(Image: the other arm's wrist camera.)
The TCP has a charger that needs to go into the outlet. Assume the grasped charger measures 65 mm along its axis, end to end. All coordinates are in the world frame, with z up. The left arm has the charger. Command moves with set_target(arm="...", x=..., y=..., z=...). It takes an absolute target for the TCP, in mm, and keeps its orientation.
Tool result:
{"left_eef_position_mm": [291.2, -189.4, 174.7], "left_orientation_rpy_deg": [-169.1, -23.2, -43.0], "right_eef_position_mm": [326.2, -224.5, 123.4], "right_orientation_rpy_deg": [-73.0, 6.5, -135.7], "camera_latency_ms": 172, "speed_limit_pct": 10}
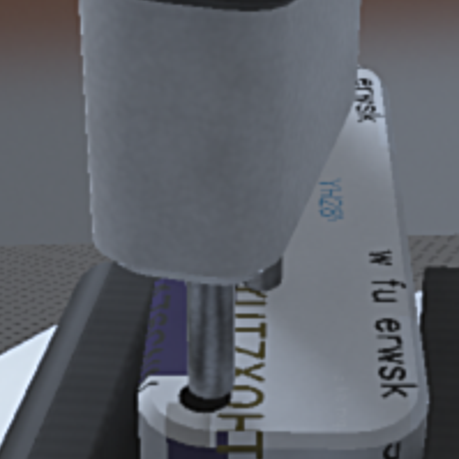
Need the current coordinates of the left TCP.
[291.2, -189.4, 174.7]
